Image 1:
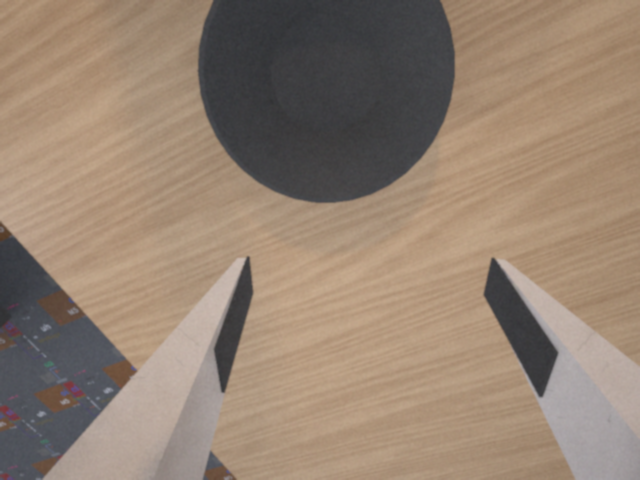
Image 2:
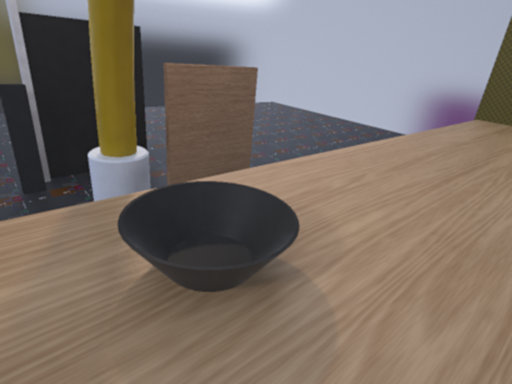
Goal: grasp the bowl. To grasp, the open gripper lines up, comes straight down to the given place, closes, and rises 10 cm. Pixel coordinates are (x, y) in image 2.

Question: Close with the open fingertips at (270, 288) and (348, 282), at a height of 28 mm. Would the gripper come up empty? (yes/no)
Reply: yes
